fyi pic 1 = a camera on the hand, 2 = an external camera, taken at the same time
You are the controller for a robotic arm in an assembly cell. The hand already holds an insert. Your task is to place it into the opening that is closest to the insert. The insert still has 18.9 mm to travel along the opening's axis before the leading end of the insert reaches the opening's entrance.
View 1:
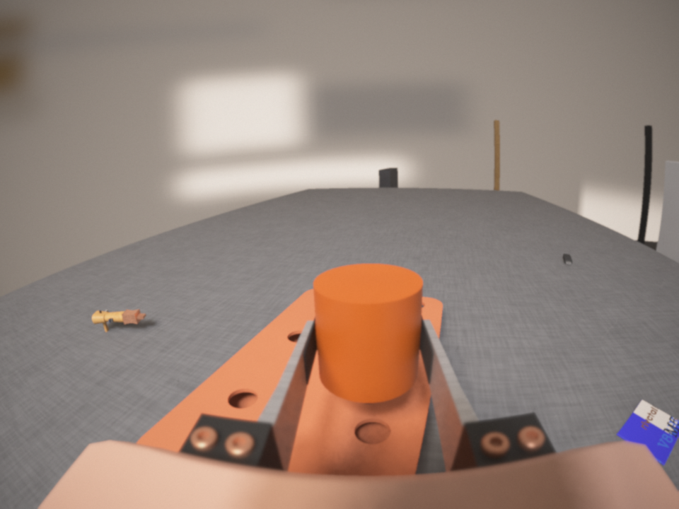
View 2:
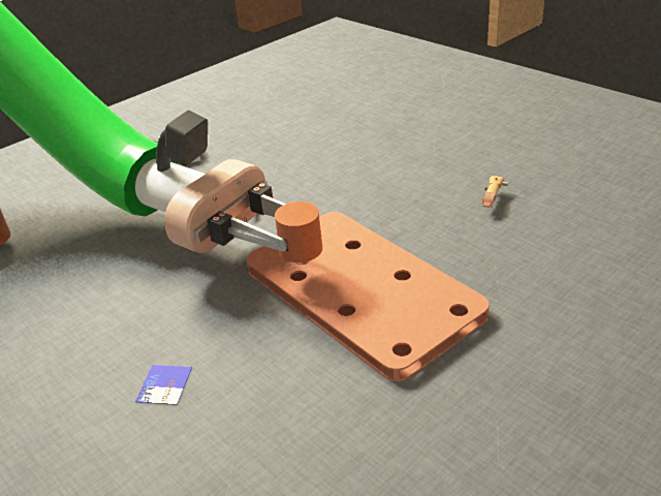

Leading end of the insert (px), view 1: [368, 392]
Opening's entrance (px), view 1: [372, 430]
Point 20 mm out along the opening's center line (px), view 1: [373, 398]
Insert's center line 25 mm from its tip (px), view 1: [368, 344]
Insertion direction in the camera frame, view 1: [0.04, 0.96, 0.28]
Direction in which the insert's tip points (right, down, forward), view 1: [0.04, 0.96, 0.28]
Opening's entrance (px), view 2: [298, 275]
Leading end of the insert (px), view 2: [302, 260]
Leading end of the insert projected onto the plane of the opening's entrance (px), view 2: [304, 276]
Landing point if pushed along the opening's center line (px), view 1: [368, 422]
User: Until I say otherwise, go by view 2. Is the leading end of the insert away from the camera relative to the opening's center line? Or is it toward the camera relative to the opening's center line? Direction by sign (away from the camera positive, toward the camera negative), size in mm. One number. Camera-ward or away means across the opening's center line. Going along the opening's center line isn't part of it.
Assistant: -1.9
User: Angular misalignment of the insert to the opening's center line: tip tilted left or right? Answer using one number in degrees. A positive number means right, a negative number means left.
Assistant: 0.0
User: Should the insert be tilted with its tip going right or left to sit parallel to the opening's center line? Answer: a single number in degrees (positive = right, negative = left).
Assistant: 0.0
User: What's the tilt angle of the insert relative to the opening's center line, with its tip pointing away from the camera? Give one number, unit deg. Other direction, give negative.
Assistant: 0.0
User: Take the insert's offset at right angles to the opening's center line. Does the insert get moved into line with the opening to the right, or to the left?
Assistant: left
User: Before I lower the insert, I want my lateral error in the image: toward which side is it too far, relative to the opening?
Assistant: The right.
